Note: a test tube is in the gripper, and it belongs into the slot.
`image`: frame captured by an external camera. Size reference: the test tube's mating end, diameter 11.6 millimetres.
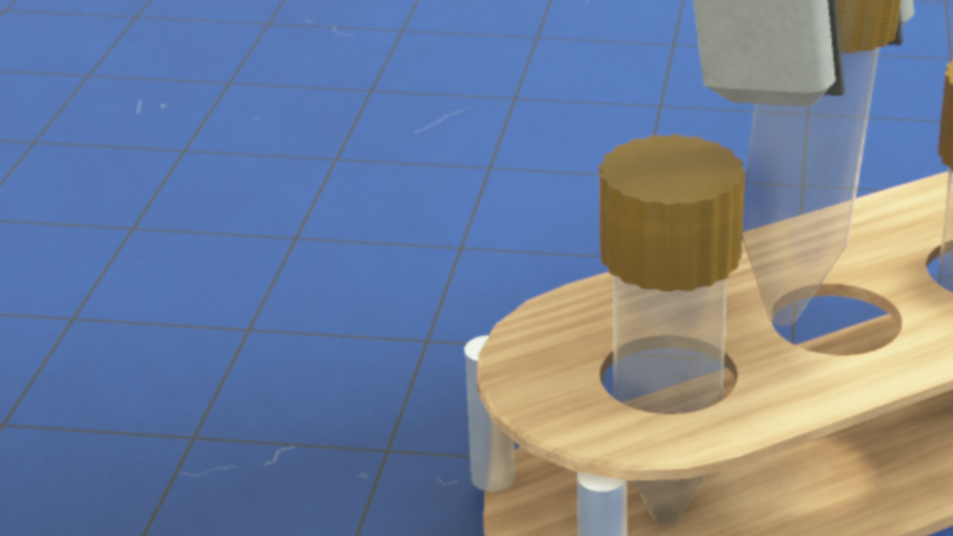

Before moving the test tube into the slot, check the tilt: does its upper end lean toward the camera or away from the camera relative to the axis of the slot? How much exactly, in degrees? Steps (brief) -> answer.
Tip at (781, 318)
20 mm back along its center line: (805, 152)
If it were straight, that would be at (790, 155)
The difference has a component of 5.2 px away from the camera
At about 4.57 px/mm, that's 5.2 / 4.57 = 1.1 mm
Its upper end leans asin(1.1 / 20) = 3° that way, so its tip points toward the camera
Answer: Away, 3°
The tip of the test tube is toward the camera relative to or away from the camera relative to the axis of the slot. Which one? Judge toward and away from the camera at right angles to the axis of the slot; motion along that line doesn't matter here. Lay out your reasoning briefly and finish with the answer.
Tip at (781, 318), slot at (836, 318)
Gap along the axis ≈ 2.8 mm
Pushed straight in, it lands at (780, 340)
Its miss has a component of 25.4 px toward the camera
Scale that way ≈ 4.99 px/mm
Offset = 25.4 / 4.99 = 5.1 mm
Answer: Toward
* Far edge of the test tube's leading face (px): (782, 312)
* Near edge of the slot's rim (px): (834, 355)
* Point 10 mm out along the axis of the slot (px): (841, 241)
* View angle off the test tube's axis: 60°
